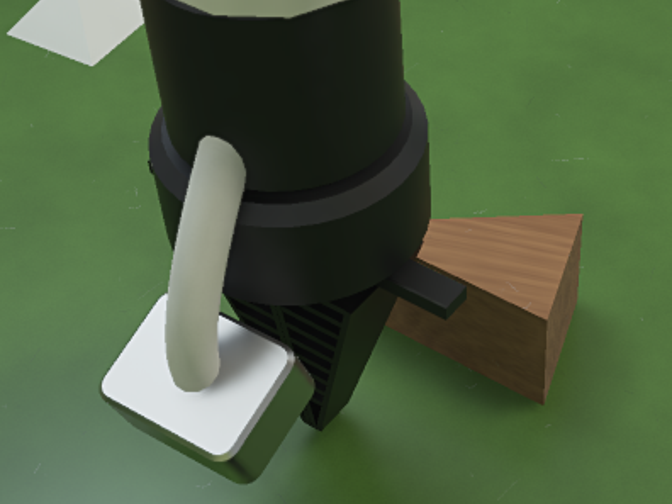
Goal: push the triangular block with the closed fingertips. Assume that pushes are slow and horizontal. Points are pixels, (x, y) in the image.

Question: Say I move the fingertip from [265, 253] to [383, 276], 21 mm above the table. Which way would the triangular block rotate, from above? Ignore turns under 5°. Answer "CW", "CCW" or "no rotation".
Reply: no rotation
